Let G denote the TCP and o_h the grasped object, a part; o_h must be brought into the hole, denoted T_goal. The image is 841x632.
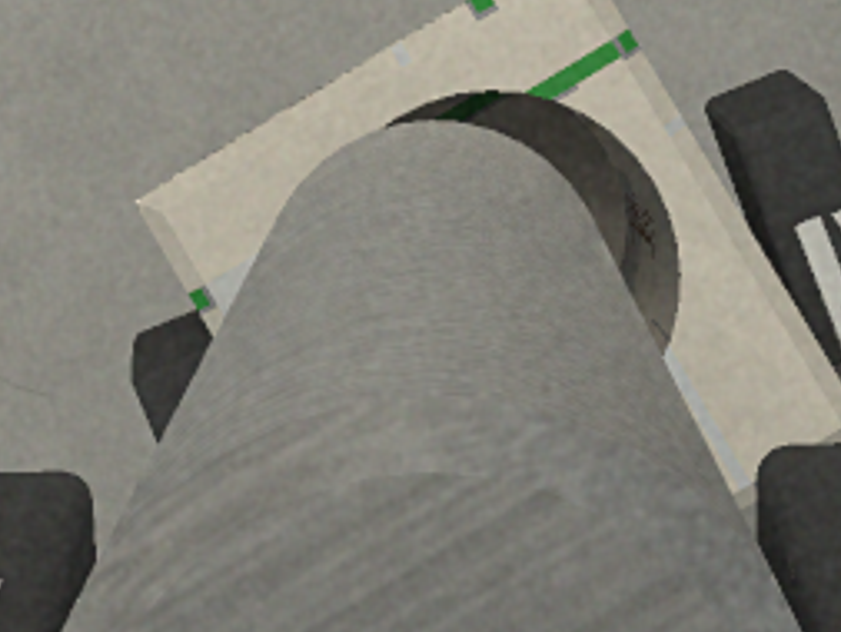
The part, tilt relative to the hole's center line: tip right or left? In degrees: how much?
Right, 1°
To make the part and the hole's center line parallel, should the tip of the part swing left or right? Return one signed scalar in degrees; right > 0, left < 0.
-1
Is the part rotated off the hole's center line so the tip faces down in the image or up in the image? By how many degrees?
Up, 3°
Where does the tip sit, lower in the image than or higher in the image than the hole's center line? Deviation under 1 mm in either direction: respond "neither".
neither
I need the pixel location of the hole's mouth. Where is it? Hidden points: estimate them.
(493, 278)
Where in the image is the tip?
(434, 293)
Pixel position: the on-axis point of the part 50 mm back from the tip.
(433, 438)
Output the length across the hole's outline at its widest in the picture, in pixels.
377 px
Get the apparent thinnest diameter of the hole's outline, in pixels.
371 px
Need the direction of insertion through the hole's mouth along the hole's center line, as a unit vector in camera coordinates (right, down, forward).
[-0.01, 0.06, 1.00]
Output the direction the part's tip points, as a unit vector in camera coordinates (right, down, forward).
[0.00, 0.01, 1.00]
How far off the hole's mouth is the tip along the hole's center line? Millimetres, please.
Can't tell exactly from nearly end-on: roughly 0 to 14 mm. A side view would help.
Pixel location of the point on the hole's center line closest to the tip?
(496, 287)
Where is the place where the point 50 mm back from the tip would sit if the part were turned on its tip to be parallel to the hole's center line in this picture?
(443, 397)
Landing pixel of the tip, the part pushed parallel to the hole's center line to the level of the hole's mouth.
(433, 283)
